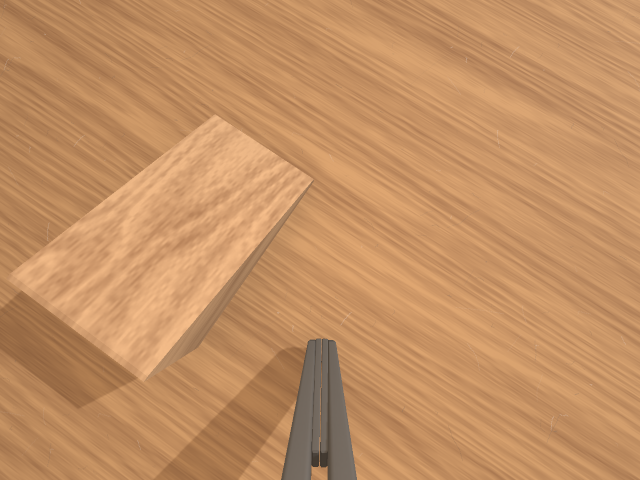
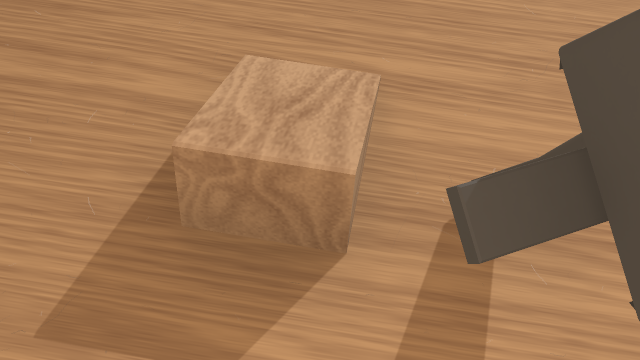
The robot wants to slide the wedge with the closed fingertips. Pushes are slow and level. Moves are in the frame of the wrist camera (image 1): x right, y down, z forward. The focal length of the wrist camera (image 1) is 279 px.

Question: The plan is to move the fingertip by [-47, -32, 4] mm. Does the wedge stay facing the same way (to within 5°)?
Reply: Yes.

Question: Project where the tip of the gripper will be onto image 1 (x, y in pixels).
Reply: [215, 269]

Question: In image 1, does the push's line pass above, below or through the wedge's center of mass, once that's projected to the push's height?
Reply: Through it

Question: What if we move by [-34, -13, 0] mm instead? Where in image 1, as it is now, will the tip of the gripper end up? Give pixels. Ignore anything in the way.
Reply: [242, 317]

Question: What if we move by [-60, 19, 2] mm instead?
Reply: [181, 388]
